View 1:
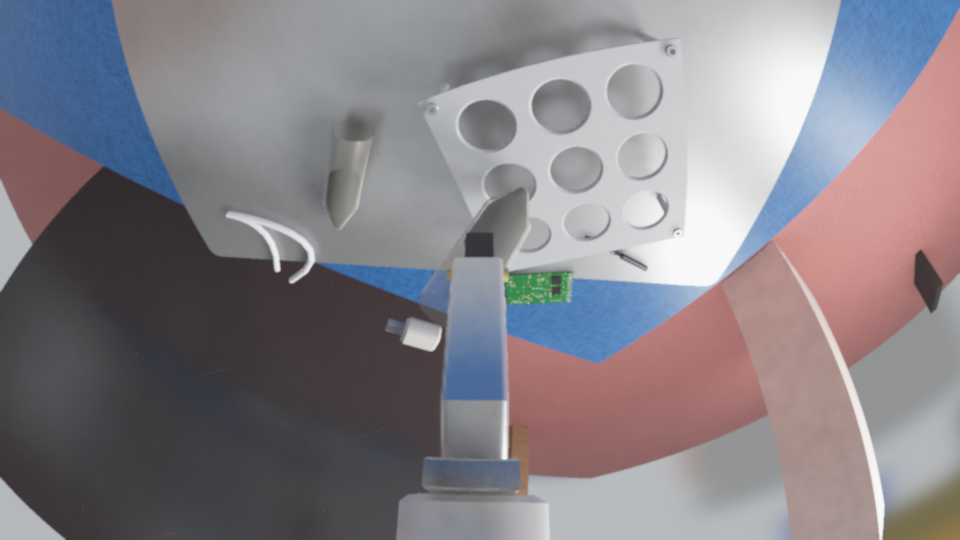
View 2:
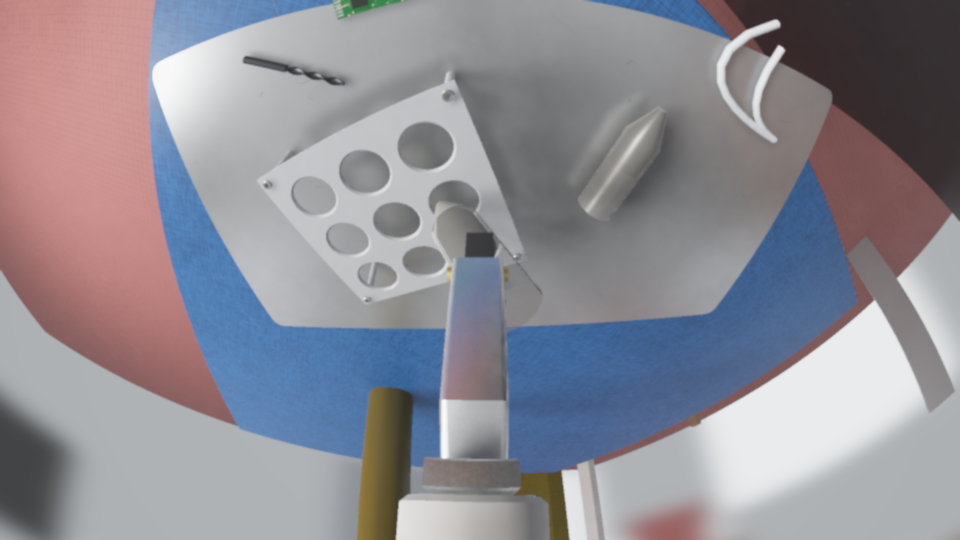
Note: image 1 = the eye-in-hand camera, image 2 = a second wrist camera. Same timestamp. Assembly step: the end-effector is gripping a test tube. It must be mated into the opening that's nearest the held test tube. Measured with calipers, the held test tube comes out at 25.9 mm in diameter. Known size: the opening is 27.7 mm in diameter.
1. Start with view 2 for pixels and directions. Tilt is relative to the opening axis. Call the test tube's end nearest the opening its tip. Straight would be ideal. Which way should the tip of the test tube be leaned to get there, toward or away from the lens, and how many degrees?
Toward the lens, 7.4°
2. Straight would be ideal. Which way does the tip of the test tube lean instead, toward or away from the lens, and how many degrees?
Away from the lens, 7.4°
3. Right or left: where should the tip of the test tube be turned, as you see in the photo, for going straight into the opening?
right
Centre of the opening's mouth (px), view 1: [509, 186]
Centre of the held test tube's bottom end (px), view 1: [522, 191]
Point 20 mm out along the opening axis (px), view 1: [509, 208]
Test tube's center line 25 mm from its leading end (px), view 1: [504, 220]
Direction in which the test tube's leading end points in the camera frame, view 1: [0.43, -0.71, 0.55]
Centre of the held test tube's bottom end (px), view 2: [441, 205]
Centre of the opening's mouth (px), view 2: [454, 202]
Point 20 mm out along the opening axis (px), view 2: [454, 224]
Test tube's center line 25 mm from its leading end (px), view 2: [457, 229]
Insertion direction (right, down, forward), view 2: [-0.04, -0.73, 0.68]
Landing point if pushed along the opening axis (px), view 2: [441, 202]
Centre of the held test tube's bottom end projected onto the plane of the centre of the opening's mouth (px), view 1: [522, 187]
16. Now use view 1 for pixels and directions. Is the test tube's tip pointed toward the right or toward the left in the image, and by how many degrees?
Toward the right, 22.3°
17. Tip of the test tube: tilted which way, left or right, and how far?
22.3° to the right
